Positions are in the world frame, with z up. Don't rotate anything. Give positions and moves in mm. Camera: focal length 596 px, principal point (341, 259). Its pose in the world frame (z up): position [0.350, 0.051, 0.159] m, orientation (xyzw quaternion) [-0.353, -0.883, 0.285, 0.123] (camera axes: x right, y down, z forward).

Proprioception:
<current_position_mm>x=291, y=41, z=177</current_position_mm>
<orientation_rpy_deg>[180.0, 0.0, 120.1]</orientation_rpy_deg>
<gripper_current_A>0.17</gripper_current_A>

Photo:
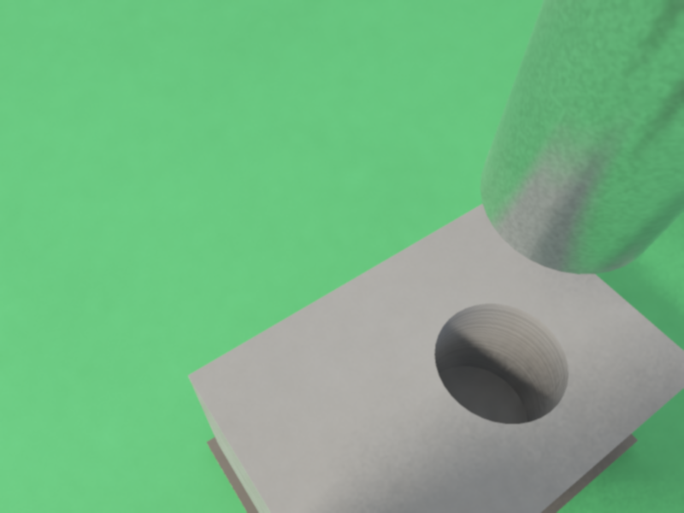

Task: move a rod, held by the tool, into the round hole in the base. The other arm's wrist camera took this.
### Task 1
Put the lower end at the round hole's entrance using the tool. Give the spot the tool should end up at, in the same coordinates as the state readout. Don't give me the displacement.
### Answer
x=296, y=45, z=132
